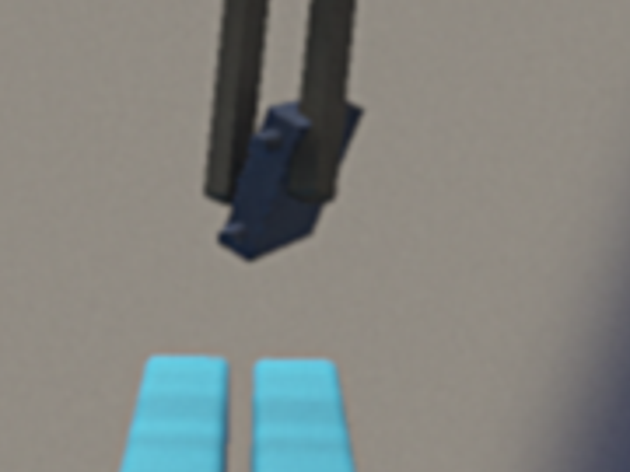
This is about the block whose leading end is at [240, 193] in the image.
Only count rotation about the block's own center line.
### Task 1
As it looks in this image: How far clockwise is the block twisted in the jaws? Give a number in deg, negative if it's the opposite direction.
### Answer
30.6

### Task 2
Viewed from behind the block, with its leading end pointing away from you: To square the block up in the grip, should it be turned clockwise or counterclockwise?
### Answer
clockwise

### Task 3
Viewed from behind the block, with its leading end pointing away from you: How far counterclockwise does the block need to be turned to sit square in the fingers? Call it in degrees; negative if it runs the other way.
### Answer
-30.6
